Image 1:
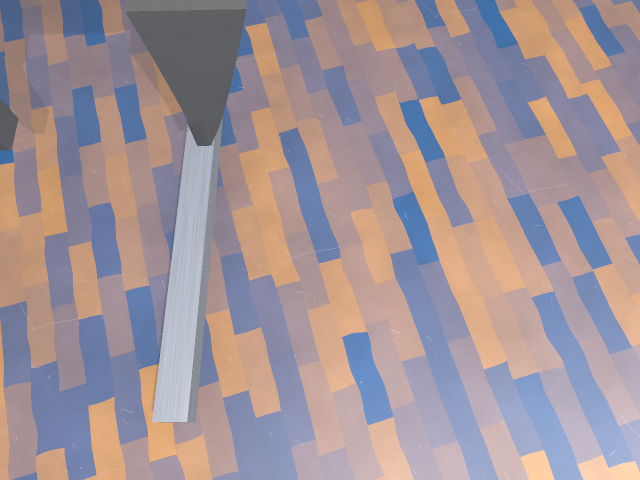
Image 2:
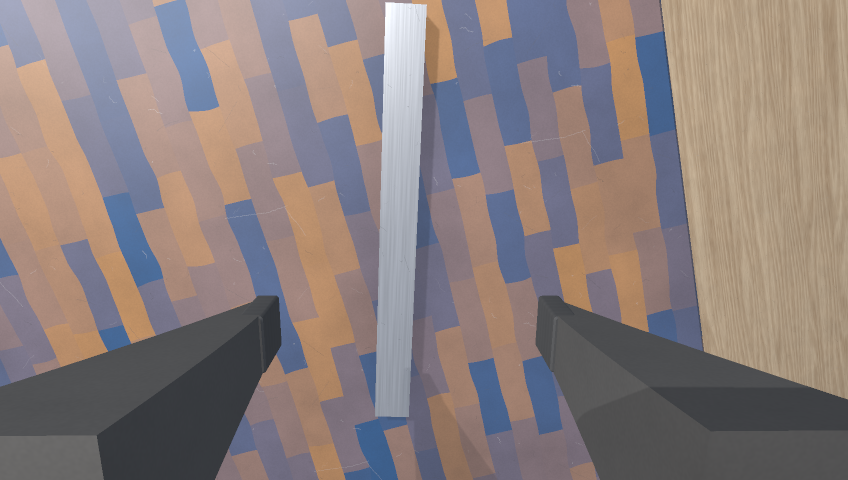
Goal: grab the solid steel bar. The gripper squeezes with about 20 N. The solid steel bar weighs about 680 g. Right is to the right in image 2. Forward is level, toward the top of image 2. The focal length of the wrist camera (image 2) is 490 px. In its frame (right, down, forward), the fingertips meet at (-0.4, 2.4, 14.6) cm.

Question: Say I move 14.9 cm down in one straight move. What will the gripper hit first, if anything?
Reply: The table

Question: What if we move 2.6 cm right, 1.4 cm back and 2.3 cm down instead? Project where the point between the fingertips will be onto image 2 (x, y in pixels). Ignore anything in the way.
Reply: (484, 330)

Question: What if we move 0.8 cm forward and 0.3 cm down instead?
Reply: (409, 291)

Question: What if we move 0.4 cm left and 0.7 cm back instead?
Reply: (396, 341)

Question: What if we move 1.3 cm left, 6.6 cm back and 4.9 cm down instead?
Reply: (381, 421)
